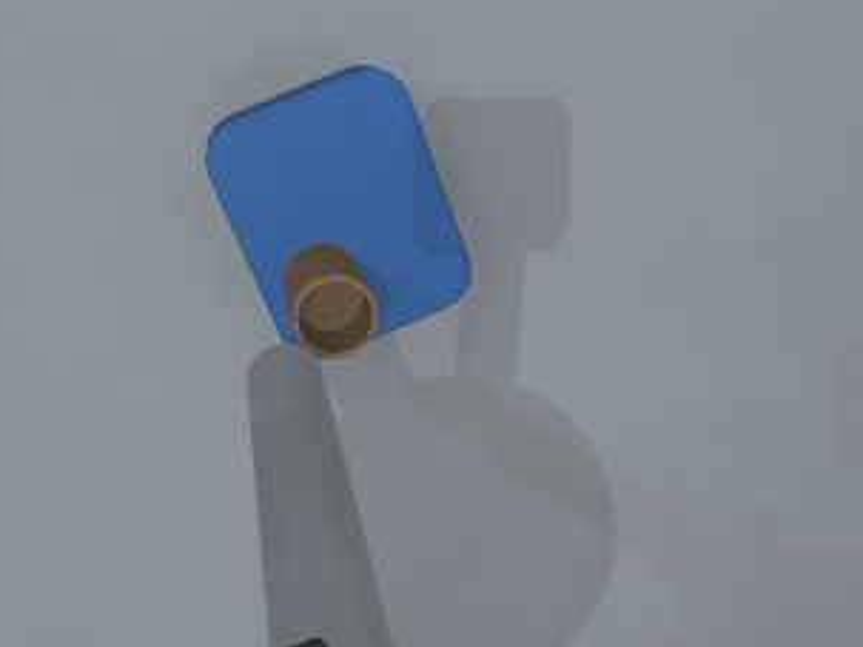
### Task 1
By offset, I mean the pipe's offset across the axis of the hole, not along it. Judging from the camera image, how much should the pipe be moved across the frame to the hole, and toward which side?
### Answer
13 mm toward the right
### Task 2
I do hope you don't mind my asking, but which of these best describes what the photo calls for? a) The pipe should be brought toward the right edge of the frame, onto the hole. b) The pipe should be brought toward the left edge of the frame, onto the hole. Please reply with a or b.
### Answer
a
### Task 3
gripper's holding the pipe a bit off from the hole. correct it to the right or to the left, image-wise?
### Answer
to the right
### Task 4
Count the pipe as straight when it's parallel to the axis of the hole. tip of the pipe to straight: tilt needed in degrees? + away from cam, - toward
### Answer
+4°
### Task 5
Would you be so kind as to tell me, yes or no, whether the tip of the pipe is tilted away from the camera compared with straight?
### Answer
No
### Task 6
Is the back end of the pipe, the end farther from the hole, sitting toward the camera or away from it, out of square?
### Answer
Away from it
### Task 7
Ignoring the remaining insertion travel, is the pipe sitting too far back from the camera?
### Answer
Yes.
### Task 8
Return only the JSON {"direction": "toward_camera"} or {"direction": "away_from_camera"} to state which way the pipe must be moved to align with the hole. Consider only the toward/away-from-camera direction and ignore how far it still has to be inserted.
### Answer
{"direction": "toward_camera"}
